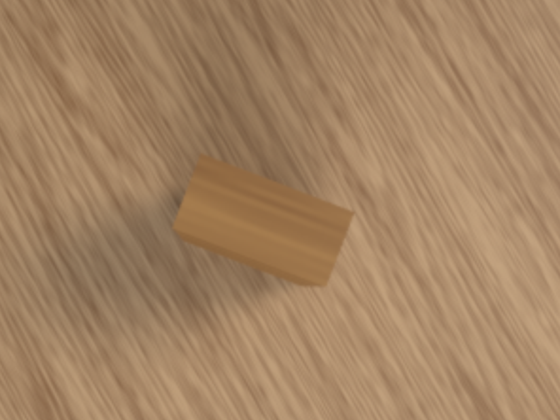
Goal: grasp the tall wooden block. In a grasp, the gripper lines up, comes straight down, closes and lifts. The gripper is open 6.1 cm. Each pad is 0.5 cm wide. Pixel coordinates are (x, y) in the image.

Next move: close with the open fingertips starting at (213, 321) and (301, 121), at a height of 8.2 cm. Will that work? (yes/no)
yes
